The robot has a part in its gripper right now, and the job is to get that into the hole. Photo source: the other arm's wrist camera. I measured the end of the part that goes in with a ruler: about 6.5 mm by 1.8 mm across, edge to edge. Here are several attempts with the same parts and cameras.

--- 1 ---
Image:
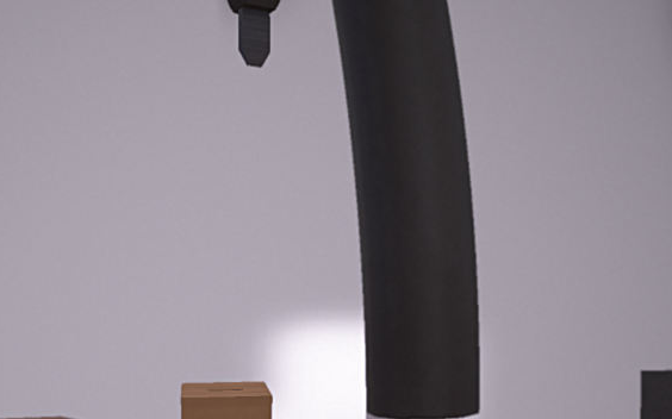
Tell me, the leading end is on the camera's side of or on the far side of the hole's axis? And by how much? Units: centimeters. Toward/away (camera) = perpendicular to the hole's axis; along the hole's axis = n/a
Far side, 0.08 cm

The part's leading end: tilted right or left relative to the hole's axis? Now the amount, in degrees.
Left, 1 degree

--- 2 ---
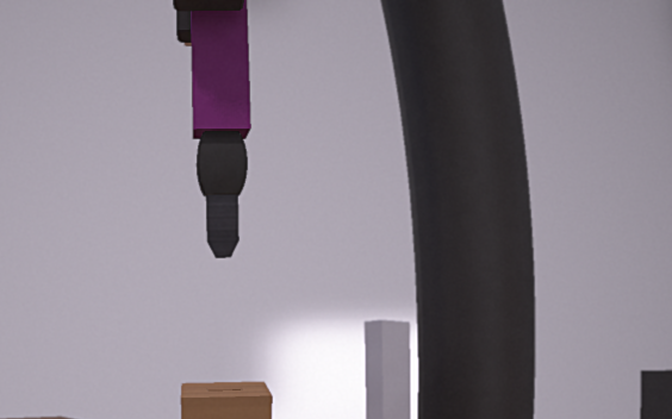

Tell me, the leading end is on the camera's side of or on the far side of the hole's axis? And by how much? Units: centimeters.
0.00 cm

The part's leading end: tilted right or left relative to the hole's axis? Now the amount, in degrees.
0 degrees

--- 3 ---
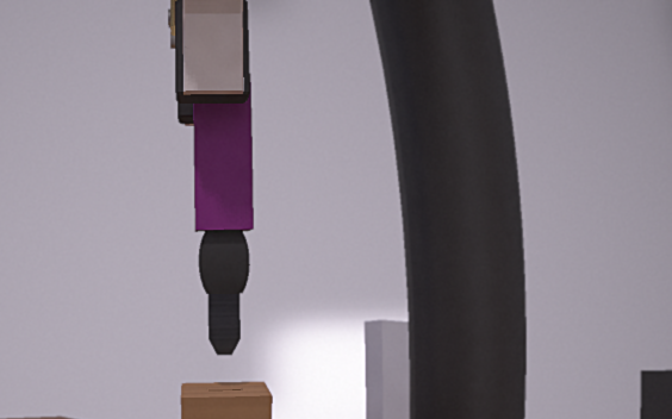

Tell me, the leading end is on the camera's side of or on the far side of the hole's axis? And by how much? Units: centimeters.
0.00 cm

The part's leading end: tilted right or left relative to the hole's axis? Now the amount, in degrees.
0 degrees

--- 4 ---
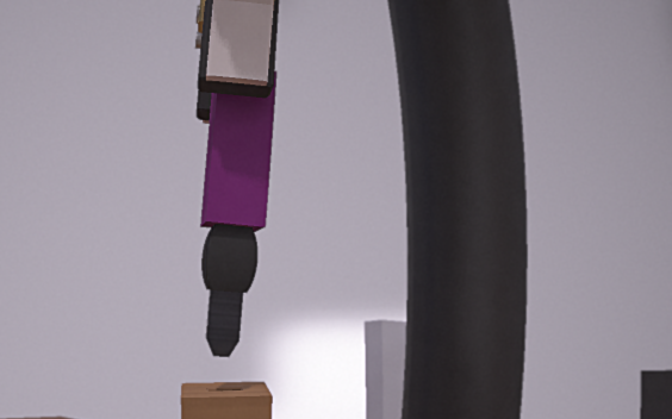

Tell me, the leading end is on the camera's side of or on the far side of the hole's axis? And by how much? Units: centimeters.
Camera's side, 0.58 cm

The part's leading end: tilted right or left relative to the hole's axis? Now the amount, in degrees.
Left, 5 degrees

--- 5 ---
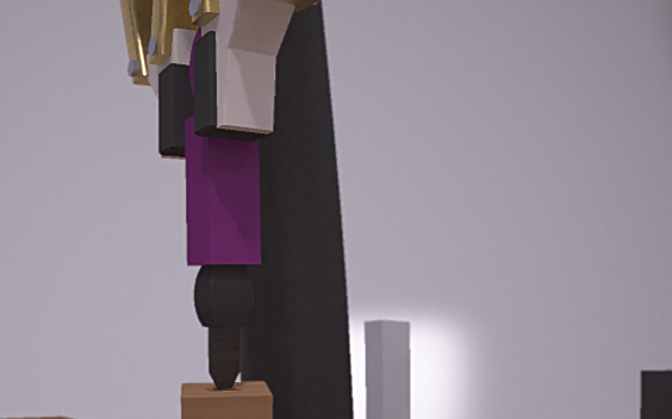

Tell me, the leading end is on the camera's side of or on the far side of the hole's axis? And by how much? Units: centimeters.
Far side, 0.01 cm

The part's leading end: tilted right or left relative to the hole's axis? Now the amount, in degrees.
0 degrees
